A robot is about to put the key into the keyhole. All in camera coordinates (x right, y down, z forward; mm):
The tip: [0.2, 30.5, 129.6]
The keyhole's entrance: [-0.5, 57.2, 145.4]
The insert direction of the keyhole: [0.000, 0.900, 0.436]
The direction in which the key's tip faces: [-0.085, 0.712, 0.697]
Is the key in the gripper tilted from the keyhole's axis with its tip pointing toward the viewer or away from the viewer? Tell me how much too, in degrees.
18.5 deg away
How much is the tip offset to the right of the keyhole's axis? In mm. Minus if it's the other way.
1
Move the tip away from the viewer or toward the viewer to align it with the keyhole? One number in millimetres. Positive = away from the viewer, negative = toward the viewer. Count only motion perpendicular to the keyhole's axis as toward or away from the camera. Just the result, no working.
3
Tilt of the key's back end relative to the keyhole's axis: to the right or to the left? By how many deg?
4.8 deg right
